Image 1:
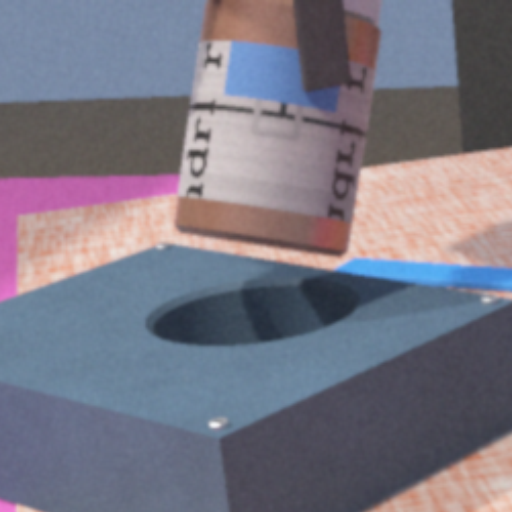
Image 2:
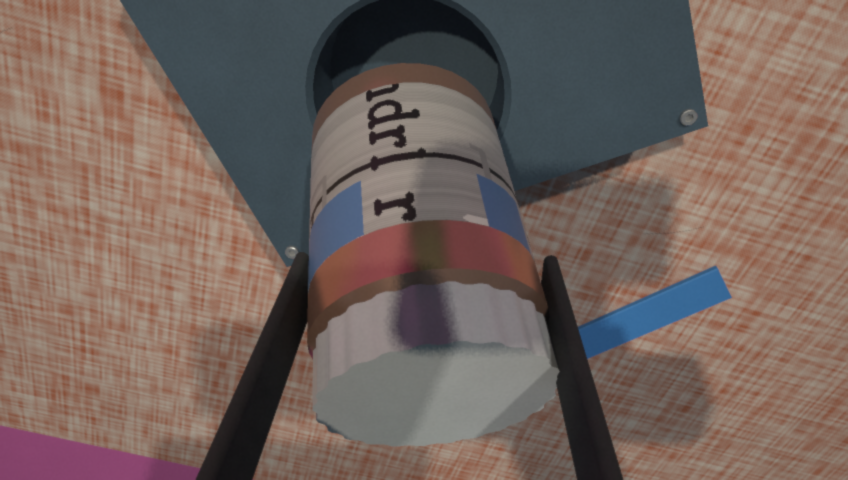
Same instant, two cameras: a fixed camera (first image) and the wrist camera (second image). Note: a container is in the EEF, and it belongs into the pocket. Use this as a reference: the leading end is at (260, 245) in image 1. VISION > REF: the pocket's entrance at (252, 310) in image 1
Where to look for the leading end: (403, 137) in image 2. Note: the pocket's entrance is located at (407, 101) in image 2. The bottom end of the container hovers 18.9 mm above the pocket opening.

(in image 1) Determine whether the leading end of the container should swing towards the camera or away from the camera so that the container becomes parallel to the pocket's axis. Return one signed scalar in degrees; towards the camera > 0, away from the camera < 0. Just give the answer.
-15.8
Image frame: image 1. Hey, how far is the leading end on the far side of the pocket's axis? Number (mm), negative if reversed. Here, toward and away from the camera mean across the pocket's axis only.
1.7
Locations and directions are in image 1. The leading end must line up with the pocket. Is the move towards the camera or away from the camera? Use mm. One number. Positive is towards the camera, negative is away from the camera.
1.7
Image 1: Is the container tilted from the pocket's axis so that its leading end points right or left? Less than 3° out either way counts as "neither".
left
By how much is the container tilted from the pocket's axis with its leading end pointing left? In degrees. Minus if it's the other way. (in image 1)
15.5
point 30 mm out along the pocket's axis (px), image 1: (240, 211)
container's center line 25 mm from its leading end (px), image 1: (272, 159)
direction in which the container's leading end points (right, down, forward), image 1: [-0.15, 0.98, 0.11]
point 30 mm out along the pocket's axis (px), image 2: (400, 135)
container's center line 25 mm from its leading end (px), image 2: (411, 200)
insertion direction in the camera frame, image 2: [0.04, -0.51, 0.86]
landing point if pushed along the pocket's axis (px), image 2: (408, 116)
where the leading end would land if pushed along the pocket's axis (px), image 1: (267, 306)
